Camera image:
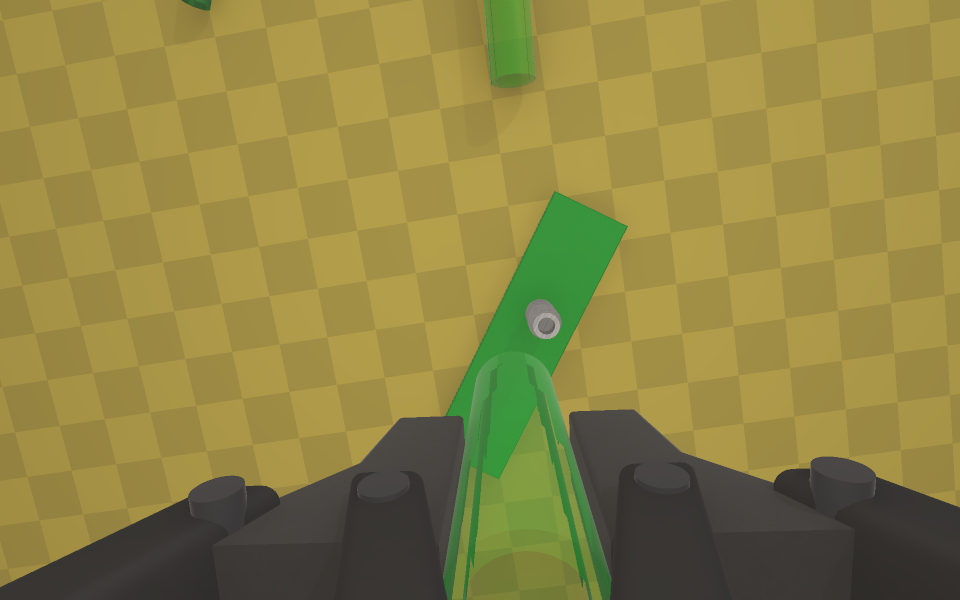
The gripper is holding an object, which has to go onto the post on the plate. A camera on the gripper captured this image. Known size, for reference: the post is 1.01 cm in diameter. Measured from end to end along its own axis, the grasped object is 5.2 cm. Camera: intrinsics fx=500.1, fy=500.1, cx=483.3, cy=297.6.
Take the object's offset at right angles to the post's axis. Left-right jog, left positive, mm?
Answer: -11.1 mm
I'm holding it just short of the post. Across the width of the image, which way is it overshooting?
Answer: To the left.
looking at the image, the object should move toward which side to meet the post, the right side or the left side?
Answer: the right side
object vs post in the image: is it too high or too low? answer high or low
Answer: low
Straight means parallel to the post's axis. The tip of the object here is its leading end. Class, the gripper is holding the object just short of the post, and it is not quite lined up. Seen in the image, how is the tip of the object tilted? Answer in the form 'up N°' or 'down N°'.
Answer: up 2.3°
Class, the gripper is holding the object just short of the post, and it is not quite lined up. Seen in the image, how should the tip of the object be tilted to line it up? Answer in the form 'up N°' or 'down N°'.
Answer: down 2.3°
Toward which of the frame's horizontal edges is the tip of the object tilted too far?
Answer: Toward the top edge
